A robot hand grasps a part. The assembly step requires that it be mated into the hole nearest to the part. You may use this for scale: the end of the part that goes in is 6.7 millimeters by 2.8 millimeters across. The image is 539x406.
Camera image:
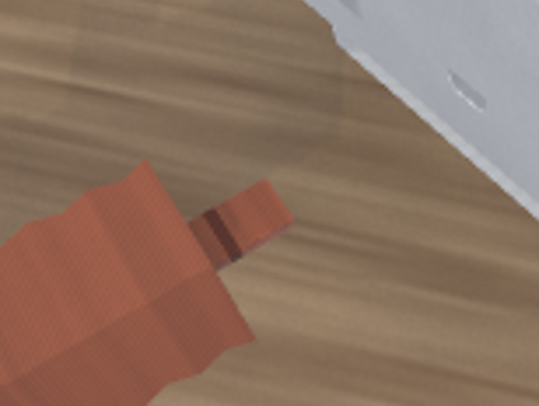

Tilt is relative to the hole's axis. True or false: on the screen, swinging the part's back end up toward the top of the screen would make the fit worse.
True
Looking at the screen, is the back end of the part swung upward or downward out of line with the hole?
upward
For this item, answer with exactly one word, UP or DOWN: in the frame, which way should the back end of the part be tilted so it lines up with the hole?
DOWN
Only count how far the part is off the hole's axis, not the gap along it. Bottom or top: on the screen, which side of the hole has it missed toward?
top
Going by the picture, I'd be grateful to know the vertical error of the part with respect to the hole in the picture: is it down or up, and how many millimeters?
Up, 1.3 mm
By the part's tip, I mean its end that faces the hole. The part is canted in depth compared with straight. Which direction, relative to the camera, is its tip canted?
Toward the camera
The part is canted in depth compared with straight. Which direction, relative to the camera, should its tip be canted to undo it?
Away from the camera
